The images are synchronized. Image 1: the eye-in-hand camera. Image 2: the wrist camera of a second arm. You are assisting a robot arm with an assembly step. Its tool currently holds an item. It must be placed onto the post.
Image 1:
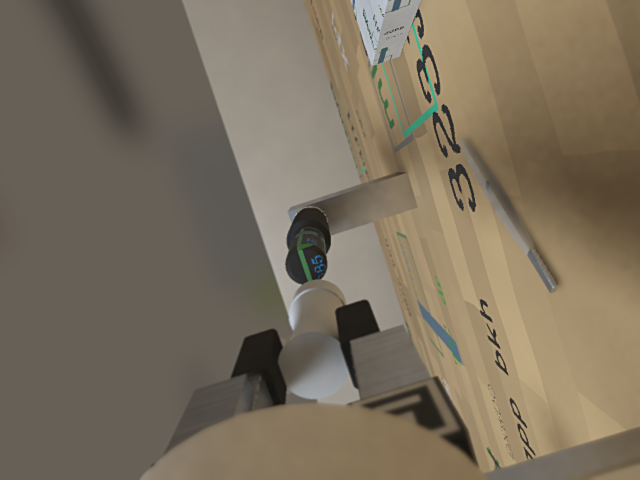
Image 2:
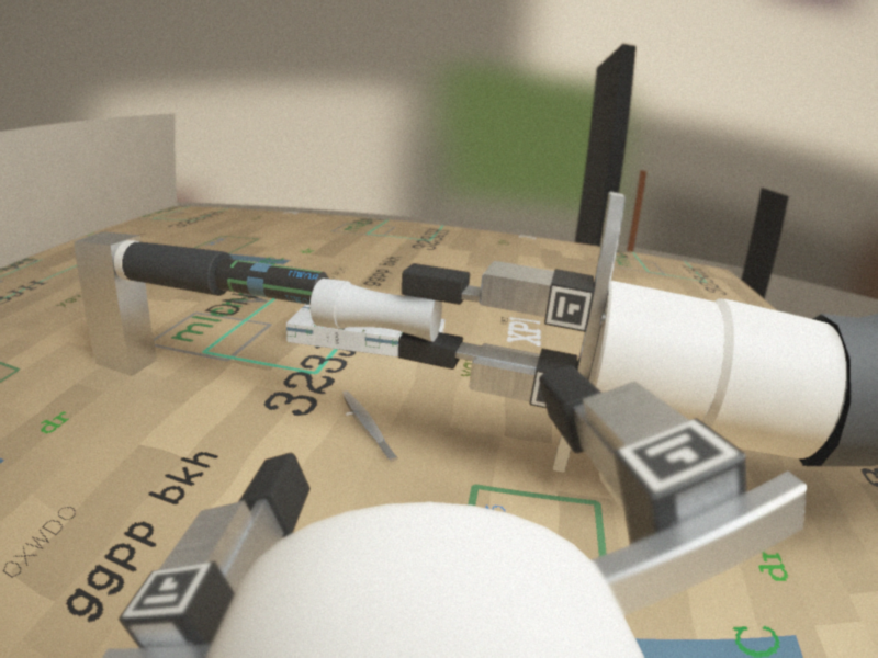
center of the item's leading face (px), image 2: (321, 302)
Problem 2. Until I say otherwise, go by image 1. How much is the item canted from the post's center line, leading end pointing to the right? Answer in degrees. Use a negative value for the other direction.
2
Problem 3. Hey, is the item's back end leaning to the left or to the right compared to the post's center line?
left
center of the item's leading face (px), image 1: (318, 305)
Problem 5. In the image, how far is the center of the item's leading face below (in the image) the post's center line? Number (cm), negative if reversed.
1.5
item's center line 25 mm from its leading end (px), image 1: (316, 327)
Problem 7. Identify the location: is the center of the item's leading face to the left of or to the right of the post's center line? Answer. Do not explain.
right
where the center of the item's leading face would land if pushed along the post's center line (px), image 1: (318, 301)
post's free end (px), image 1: (306, 265)
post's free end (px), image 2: (324, 289)
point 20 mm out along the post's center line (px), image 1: (305, 277)
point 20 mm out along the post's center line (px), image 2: (361, 295)
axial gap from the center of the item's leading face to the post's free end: 0.6 cm
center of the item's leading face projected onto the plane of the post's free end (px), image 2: (309, 300)
